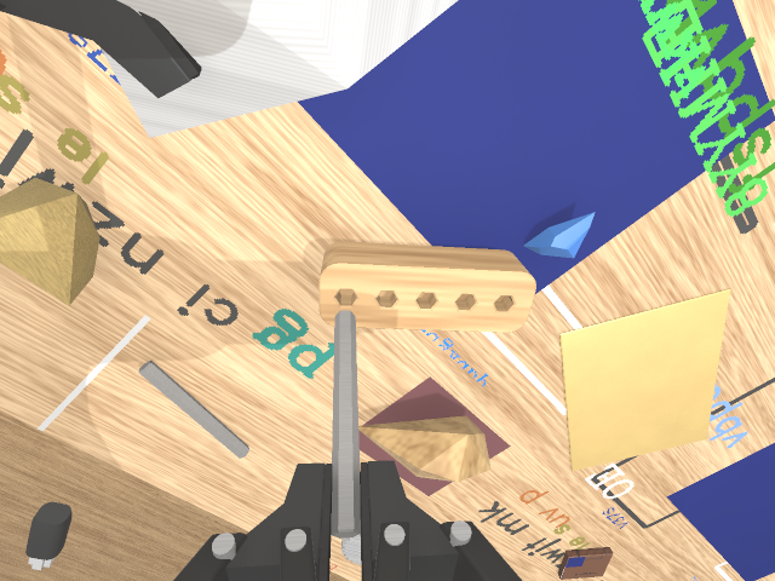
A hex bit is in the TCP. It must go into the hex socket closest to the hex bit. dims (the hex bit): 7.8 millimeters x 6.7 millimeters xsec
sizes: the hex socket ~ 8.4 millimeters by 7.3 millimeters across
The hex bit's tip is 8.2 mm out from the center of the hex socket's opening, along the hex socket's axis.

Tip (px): [345, 315]
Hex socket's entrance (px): [346, 298]
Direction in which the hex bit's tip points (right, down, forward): [-0.08, -0.72, 0.69]
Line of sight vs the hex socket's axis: 30 degrees
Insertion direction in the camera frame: [-0.06, -0.48, 0.88]
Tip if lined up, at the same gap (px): [345, 309]
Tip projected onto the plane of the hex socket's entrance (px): [345, 304]
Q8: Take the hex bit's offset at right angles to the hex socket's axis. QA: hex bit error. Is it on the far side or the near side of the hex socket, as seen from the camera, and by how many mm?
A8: Far side, 3 mm
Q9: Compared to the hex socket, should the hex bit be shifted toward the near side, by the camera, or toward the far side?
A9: Toward the near side, 3 mm.
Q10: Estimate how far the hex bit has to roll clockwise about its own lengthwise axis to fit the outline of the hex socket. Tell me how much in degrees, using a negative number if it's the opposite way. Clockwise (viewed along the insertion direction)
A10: 2
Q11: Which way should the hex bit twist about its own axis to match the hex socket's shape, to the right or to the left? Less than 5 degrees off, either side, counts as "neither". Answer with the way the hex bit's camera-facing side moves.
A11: neither
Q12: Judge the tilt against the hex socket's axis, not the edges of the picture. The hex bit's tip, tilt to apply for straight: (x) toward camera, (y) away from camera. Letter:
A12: y
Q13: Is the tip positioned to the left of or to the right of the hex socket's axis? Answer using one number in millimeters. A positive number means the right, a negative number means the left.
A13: 0
